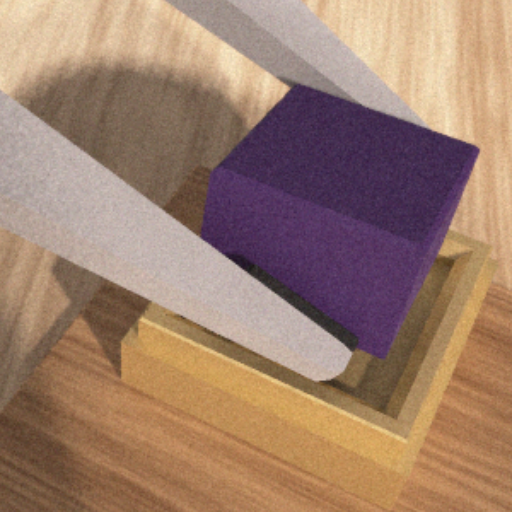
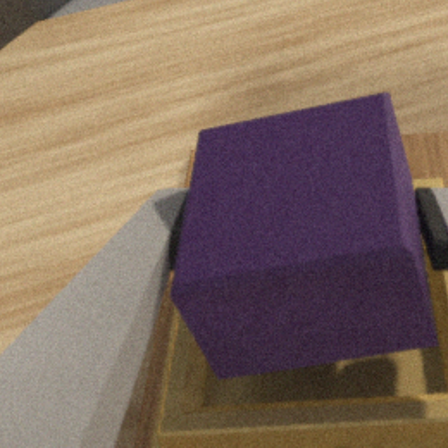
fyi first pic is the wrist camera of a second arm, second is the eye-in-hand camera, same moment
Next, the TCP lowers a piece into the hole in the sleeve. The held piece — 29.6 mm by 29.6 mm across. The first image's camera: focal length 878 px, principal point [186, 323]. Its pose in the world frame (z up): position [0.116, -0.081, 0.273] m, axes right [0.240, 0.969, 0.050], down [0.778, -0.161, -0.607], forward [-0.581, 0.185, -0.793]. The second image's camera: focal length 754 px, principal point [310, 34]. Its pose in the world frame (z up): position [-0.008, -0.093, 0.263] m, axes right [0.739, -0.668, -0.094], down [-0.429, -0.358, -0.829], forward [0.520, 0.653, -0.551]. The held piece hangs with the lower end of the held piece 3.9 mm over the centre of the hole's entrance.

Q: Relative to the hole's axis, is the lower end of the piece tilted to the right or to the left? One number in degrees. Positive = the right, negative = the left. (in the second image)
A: 9
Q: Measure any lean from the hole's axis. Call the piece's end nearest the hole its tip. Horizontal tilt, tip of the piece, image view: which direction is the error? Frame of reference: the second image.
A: Right
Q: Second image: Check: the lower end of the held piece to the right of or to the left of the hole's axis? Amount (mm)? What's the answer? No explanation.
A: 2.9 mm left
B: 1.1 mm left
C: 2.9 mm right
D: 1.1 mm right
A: D
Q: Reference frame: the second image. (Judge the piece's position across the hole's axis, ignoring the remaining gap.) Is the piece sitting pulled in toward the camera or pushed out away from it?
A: Pulled in toward the camera, 0.9 mm.
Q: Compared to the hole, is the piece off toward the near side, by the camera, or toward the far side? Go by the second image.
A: Toward the near side, 0.9 mm.
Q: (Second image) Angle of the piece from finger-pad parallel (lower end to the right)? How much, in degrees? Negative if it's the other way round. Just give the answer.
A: 15
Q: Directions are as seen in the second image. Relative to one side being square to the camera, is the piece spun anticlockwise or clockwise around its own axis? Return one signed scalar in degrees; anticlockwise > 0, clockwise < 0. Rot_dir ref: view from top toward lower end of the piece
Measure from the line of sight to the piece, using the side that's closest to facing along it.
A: -16
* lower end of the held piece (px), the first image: [321, 266]
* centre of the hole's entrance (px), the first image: [325, 280]
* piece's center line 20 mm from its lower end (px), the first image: [353, 156]
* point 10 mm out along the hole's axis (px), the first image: [336, 236]
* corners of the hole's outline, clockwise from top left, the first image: [273, 178], [458, 252], [388, 403], [180, 309]
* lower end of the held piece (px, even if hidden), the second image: [325, 273]
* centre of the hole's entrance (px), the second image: [320, 286]
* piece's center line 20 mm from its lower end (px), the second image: [289, 179]
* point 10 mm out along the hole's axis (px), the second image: [314, 241]
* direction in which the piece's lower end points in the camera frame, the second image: [0.25, 0.80, 0.55]
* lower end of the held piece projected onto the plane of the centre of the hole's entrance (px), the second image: [327, 290]
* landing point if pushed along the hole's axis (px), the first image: [317, 282]
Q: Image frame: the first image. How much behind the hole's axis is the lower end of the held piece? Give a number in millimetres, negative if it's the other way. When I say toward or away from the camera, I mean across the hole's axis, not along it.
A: -1.0
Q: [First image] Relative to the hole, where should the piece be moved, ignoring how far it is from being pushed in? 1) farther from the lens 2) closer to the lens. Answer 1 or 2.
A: 1
